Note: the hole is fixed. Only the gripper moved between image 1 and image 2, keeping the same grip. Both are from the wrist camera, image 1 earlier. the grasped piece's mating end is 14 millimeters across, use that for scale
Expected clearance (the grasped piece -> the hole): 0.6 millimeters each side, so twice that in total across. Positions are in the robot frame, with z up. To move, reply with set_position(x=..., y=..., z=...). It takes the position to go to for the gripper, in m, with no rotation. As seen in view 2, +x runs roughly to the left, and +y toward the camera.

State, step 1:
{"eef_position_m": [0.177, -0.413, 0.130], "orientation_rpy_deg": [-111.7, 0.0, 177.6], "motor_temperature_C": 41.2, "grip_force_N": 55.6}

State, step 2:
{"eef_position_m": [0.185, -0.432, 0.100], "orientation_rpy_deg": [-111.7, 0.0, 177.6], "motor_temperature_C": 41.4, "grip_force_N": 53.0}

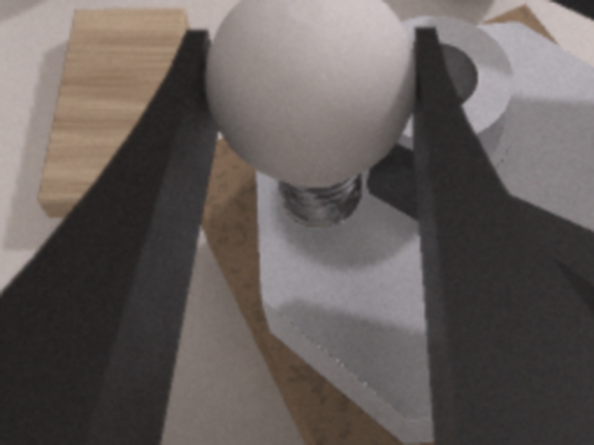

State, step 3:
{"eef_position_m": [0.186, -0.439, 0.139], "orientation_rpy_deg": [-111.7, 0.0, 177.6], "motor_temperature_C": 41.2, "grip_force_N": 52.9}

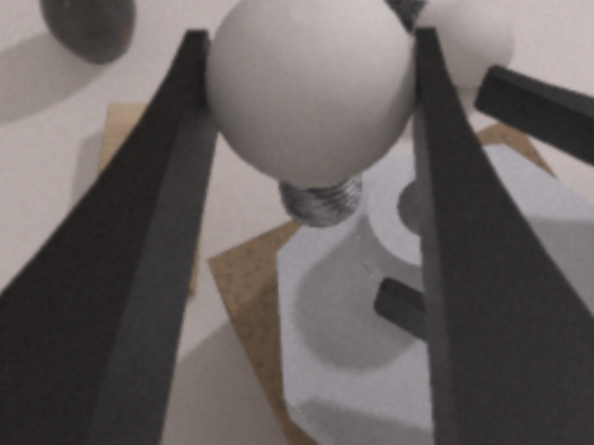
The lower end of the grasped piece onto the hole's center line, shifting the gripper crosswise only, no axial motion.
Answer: set_position(x=0.163, y=-0.456, z=0.139)
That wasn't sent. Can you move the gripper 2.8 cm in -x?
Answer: set_position(x=0.158, y=-0.439, z=0.139)
